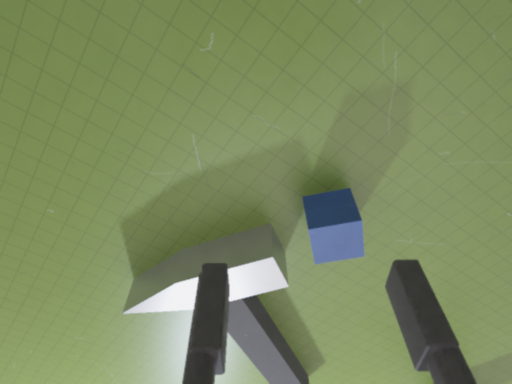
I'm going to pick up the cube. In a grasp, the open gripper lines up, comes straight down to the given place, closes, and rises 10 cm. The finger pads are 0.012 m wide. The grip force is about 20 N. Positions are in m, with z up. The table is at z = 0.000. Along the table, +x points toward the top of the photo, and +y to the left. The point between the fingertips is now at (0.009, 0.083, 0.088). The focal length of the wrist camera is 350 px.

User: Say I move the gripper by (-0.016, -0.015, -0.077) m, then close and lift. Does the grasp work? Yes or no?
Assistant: No

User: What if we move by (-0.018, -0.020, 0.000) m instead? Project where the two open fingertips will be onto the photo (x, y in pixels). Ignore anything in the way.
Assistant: (282, 306) and (428, 304)

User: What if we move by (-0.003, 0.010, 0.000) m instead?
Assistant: (202, 282) and (359, 279)

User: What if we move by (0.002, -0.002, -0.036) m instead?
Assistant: (237, 205) and (367, 203)

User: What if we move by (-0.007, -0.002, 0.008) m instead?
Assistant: (235, 306) and (396, 303)

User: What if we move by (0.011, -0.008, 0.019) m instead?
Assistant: (251, 305) and (444, 301)

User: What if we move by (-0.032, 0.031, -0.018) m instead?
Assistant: (165, 291) and (289, 288)

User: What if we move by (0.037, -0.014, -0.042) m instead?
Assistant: (267, 126) and (413, 123)
